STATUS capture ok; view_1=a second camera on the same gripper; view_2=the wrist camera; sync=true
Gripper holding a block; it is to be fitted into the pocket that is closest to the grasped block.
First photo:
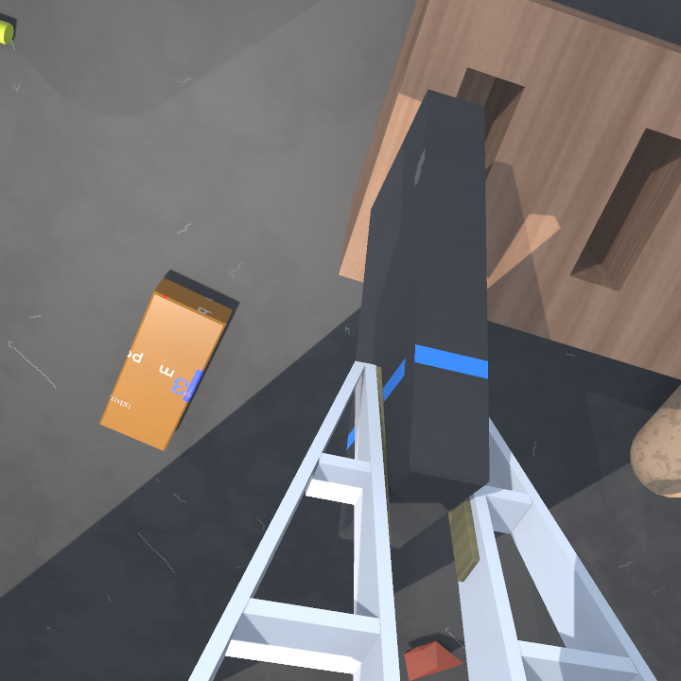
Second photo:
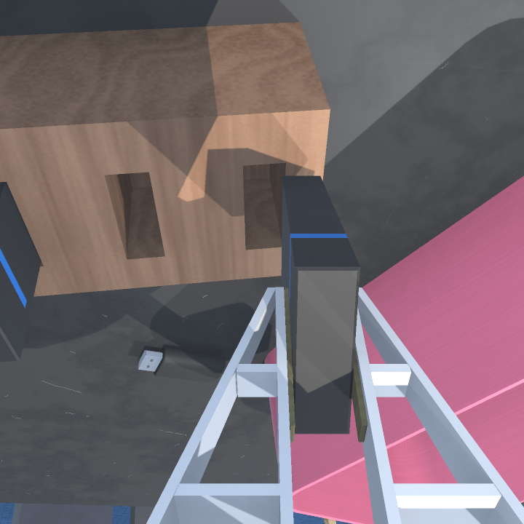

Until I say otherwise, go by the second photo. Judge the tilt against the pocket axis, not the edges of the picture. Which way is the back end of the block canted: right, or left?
It's canted left.

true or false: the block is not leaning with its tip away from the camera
false

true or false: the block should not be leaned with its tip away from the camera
true

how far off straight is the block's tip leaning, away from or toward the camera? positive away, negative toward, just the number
+28°

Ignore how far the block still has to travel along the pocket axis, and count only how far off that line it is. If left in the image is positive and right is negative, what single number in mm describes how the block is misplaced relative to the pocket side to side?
-9 mm
